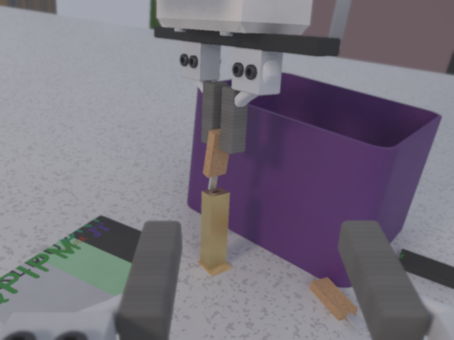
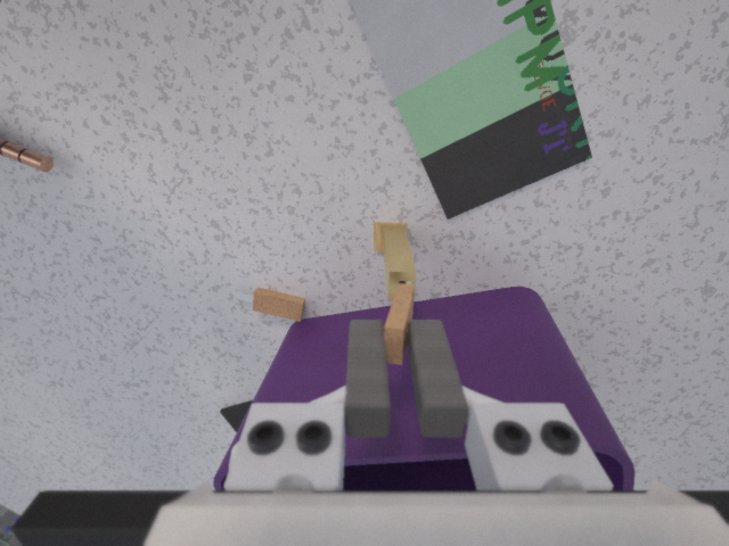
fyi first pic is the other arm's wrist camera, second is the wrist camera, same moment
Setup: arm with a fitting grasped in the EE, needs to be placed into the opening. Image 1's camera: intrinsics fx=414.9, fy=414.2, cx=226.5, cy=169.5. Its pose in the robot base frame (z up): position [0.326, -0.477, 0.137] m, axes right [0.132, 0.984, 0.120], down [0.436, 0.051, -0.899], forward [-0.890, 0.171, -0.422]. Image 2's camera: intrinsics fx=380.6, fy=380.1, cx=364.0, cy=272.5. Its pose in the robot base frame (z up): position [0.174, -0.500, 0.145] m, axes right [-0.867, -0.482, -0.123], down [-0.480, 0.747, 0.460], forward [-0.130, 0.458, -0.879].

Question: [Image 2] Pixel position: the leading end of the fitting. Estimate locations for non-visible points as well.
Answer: (409, 286)
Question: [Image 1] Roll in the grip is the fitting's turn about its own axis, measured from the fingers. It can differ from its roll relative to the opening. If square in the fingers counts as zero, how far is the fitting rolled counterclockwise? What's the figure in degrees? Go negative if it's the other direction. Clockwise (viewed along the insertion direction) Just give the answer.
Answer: 0
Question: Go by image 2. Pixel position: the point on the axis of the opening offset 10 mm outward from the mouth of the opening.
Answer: (404, 303)
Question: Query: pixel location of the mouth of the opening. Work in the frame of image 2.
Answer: (401, 286)
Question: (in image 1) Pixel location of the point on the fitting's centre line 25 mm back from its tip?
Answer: (219, 144)
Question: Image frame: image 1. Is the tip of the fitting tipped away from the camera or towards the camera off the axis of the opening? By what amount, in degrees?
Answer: away, 12°
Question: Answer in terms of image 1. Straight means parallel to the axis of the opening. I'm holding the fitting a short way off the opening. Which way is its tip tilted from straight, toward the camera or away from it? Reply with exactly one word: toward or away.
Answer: away
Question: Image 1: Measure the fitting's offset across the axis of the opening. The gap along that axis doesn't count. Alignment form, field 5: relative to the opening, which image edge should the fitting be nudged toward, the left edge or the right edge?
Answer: Right edge
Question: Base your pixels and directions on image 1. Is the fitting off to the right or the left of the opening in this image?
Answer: The left
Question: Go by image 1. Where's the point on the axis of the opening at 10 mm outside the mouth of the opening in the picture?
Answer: (216, 173)
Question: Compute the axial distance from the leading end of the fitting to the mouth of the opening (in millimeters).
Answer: 1.2 mm
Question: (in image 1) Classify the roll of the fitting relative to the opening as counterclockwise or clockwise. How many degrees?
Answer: 0°
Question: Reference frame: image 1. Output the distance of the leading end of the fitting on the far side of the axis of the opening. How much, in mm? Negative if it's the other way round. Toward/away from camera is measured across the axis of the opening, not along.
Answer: 1.2
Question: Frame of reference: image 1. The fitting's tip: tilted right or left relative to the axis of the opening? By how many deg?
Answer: left, 6°
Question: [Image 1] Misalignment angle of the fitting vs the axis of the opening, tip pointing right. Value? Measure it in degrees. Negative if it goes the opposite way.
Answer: -6
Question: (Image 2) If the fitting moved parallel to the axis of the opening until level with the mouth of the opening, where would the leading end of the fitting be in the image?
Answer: (408, 284)
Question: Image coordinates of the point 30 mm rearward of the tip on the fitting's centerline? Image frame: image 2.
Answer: (394, 341)
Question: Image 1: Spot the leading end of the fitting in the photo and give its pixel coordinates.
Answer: (211, 188)
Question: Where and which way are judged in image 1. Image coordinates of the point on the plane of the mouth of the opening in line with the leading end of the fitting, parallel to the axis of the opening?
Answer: (211, 190)
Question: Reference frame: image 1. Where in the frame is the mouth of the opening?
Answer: (215, 191)
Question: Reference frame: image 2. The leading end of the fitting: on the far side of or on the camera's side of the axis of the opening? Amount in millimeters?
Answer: camera's side, 0.4 mm
